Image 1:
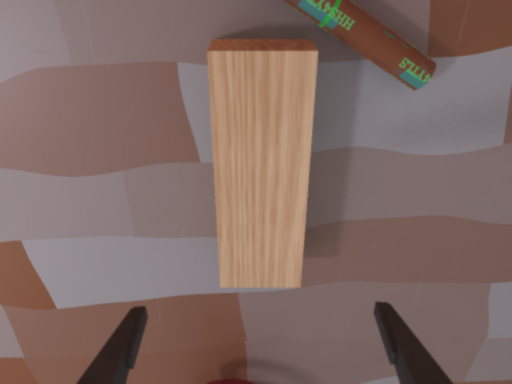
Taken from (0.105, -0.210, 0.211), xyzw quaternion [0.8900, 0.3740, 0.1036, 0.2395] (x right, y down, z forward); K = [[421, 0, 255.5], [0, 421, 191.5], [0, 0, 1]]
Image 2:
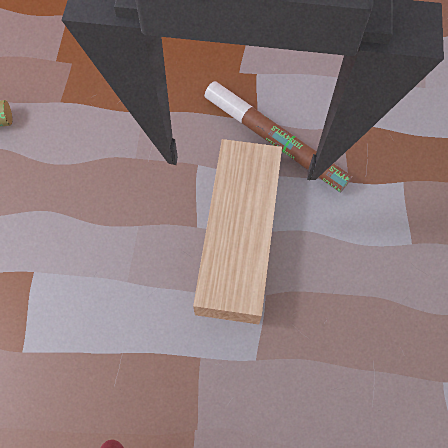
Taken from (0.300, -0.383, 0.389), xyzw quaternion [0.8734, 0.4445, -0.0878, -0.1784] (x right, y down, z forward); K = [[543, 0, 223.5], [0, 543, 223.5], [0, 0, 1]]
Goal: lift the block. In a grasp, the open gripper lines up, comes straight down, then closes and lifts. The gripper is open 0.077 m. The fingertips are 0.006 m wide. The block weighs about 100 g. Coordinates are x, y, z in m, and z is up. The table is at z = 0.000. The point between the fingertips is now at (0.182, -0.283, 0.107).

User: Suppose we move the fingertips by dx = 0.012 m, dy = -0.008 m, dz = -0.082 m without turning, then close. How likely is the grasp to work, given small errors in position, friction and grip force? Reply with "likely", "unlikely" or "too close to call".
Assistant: too close to call
